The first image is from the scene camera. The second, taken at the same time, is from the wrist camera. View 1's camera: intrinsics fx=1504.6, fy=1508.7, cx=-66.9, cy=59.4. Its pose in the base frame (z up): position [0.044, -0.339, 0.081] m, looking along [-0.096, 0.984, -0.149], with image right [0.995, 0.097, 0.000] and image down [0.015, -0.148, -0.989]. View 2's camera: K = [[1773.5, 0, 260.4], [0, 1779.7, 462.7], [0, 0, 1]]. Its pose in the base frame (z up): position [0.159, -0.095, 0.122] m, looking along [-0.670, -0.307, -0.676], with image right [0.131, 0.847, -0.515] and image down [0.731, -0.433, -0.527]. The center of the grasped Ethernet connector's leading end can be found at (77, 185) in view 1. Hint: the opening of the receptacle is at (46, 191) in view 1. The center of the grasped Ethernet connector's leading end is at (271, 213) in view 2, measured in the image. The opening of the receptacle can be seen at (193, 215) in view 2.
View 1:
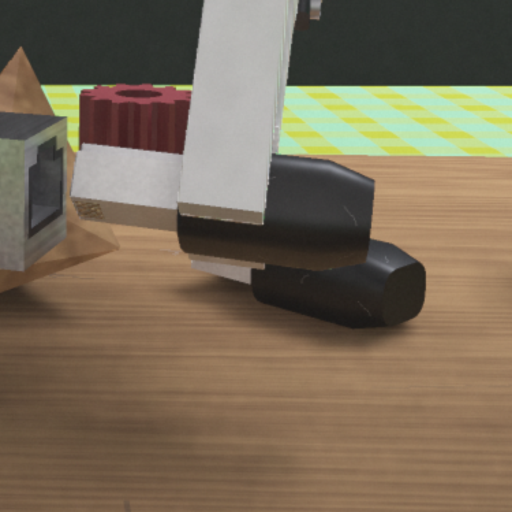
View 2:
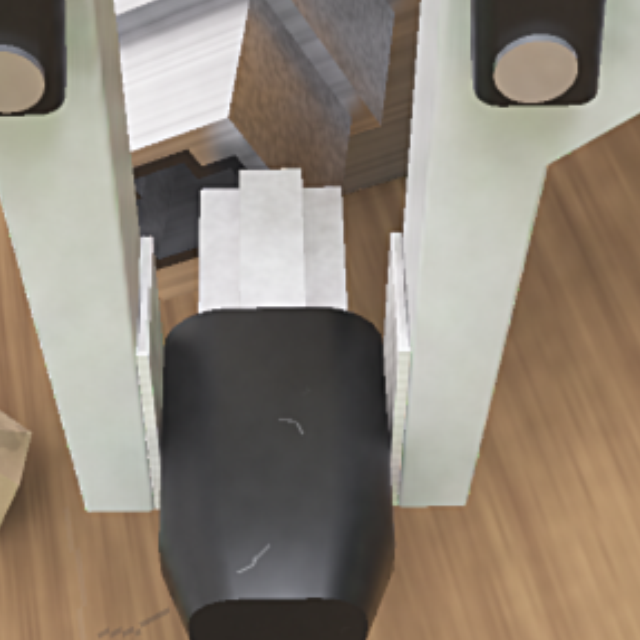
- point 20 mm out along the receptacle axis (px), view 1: (190, 205)
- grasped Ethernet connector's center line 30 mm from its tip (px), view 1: (295, 212)
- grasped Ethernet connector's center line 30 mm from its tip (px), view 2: (276, 515)
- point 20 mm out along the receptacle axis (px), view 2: (156, 402)
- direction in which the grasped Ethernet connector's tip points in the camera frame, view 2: [-0.01, -0.83, 0.56]
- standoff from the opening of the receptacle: 2.0 mm
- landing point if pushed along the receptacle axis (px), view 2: (274, 195)
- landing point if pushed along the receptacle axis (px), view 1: (63, 184)
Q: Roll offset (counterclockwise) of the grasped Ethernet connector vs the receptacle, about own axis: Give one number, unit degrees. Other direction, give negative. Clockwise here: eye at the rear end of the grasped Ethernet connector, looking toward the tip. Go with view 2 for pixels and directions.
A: -30
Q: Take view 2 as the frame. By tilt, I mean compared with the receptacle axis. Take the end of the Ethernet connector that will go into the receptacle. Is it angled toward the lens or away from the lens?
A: Away from the lens
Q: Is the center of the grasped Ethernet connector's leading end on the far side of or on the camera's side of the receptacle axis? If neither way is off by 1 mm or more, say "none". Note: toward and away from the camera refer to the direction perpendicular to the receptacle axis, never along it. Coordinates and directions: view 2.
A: camera's side
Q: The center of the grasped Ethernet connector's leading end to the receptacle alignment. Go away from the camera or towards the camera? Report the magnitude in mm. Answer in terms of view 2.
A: away, 4.4 mm
